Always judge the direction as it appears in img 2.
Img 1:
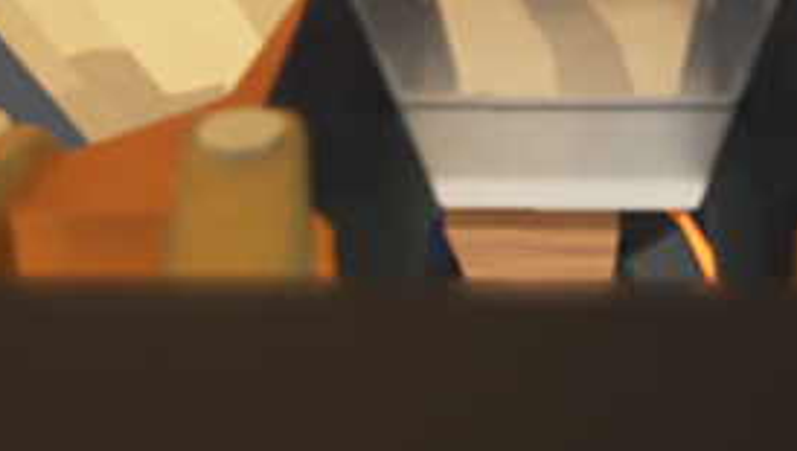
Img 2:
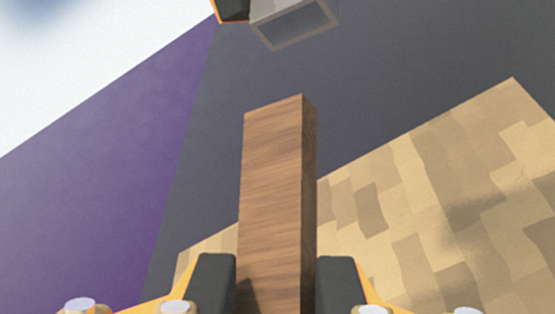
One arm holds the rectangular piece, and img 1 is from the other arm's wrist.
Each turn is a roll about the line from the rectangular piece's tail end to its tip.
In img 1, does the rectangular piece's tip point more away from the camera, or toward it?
toward

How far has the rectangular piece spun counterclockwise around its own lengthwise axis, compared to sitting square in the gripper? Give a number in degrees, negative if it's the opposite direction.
31.9
